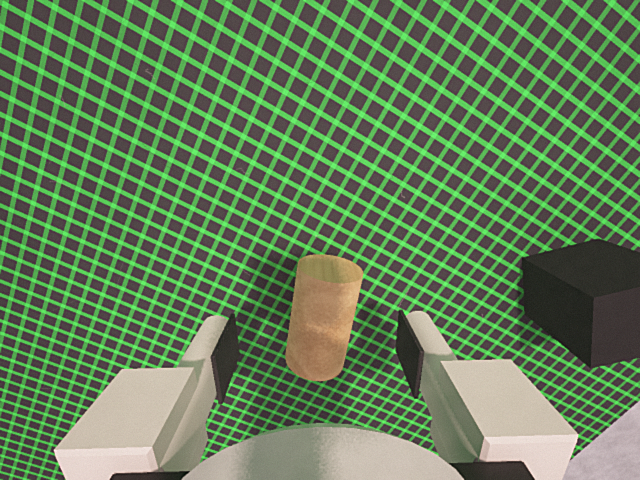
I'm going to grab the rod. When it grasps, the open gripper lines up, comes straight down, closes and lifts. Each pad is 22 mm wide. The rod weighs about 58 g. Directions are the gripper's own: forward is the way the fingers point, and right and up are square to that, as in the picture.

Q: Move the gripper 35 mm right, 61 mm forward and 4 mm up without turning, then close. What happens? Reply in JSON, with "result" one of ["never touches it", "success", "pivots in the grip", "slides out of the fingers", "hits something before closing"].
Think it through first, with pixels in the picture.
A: Open fingertips: [314, 267] and [424, 265]
Their height above the table: 15 mm
Way in: a finger hits the rod at [313, 301].
Answer: {"result": "hits something before closing"}
